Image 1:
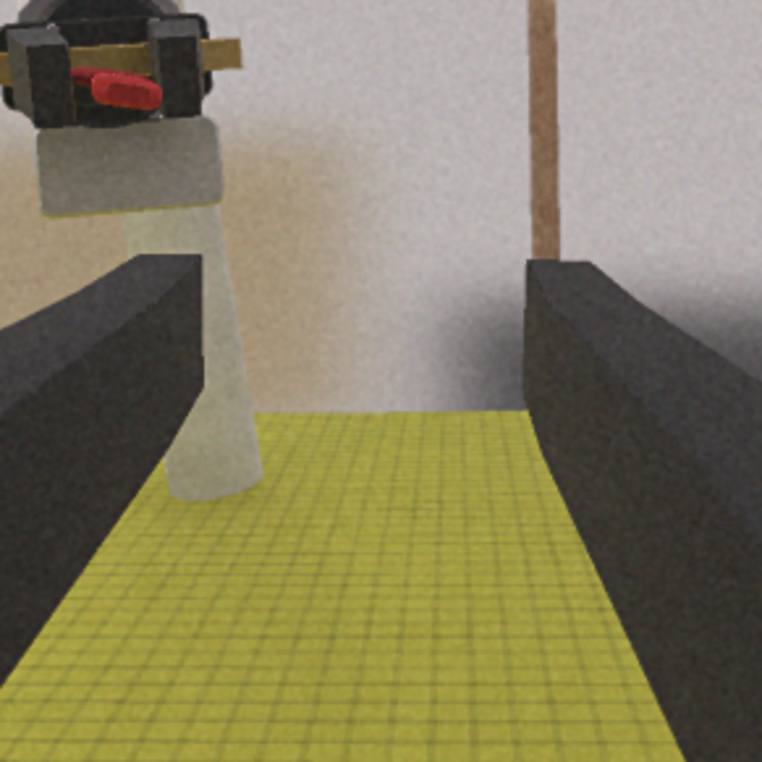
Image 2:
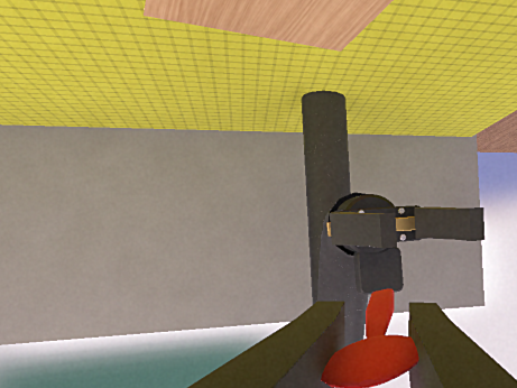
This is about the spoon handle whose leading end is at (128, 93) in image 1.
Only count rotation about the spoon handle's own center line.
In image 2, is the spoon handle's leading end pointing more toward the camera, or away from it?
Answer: Away
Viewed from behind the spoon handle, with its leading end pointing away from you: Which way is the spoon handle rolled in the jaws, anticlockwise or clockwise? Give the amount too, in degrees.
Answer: Anticlockwise, 13°
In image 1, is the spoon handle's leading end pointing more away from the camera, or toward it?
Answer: Toward
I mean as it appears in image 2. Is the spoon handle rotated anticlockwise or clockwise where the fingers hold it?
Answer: Anticlockwise
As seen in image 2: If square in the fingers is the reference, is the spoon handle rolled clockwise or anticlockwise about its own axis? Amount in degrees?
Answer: Anticlockwise, 13°
